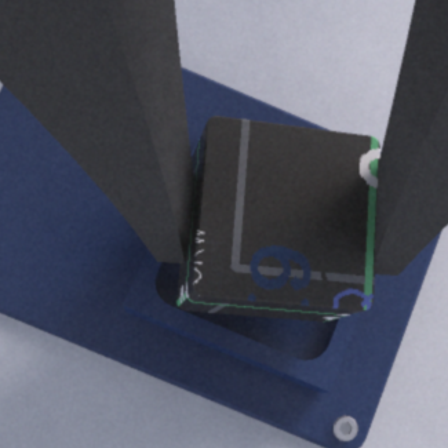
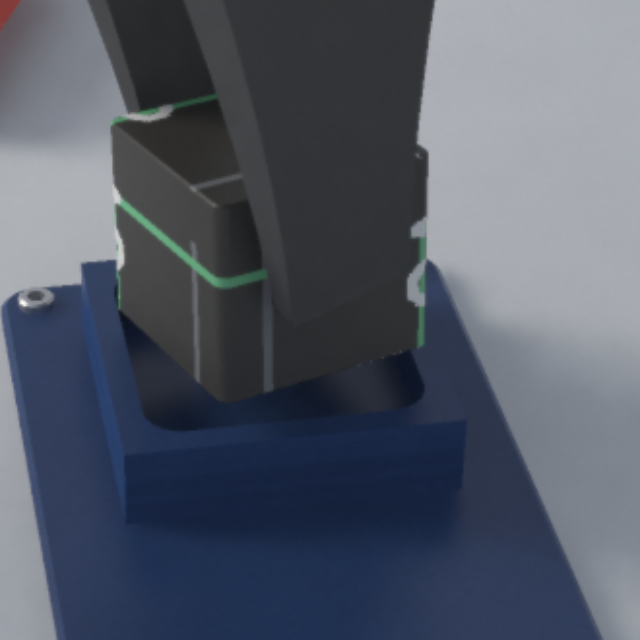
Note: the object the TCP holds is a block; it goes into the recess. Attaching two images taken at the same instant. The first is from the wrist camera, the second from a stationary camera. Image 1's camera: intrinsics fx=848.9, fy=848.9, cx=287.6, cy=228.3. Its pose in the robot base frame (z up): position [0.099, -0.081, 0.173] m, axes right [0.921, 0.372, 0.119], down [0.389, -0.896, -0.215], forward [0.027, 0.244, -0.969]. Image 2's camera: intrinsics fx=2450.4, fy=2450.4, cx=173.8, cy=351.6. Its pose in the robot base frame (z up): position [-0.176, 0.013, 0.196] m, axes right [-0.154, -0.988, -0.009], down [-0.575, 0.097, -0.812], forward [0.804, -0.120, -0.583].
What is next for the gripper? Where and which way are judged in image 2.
Swing the block's top 6 degrees toward the camera, pivoting on its bottom. Turn it 19 degrees clockwise, as seen from its top. Shift the block 2.4 mm away from the camera. Then slide it straight in.
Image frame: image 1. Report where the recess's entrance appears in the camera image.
(269, 247)
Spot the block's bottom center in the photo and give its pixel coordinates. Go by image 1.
(259, 239)
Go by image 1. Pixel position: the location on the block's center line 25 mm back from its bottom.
(285, 217)
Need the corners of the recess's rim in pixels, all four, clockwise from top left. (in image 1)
(220, 132), (384, 201), (320, 368), (146, 295)
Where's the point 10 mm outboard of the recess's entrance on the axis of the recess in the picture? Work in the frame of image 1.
(273, 237)
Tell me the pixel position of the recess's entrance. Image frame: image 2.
(264, 337)
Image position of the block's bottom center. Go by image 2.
(269, 325)
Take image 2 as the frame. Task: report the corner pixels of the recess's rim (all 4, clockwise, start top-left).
(109, 274), (370, 249), (433, 405), (148, 435)
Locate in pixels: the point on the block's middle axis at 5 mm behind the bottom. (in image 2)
(268, 294)
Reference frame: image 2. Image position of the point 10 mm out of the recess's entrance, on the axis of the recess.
(265, 278)
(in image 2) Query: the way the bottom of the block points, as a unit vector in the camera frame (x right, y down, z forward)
[0.03, 0.87, 0.49]
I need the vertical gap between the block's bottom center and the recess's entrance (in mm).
3.7 mm
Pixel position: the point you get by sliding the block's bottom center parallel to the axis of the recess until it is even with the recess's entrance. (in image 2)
(268, 347)
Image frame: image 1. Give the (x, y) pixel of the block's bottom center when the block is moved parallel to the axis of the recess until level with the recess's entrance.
(258, 243)
